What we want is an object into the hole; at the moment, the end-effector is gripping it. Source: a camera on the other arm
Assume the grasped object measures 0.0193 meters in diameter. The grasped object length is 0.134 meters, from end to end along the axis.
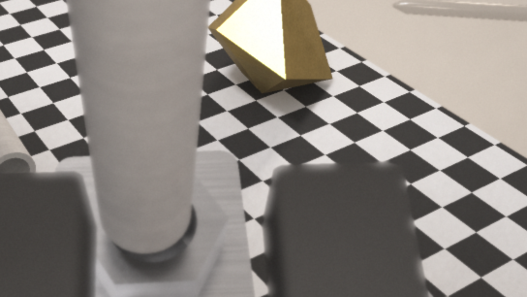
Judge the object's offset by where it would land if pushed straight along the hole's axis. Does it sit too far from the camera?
No.

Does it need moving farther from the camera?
Yes.

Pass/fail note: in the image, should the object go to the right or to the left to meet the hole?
To the right

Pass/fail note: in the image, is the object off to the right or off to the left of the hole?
Off to the left

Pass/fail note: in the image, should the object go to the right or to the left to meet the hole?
To the right

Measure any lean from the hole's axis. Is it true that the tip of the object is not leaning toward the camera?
Yes
